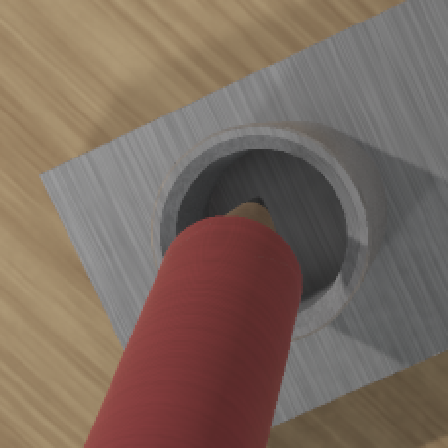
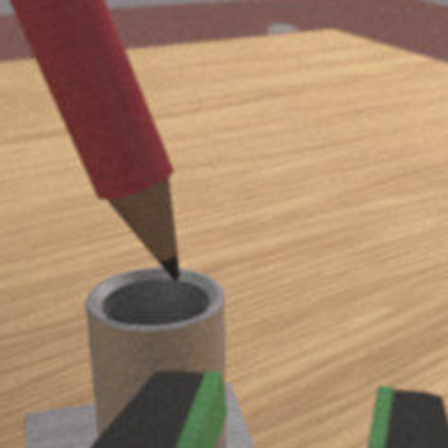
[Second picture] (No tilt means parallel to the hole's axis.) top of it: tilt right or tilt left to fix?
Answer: right
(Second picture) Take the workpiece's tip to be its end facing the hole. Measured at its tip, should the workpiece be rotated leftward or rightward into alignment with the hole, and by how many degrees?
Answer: Leftward, 19°
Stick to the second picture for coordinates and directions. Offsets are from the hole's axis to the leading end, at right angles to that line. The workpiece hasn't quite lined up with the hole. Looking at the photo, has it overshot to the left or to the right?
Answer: It has overshot to the right.
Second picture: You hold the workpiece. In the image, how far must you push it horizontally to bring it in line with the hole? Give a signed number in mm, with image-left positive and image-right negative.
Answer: +4.1 mm
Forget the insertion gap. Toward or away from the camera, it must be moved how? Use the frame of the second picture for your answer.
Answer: Away from the camera
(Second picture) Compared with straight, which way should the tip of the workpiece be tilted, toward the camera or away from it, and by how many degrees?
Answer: Away from the camera, 7°
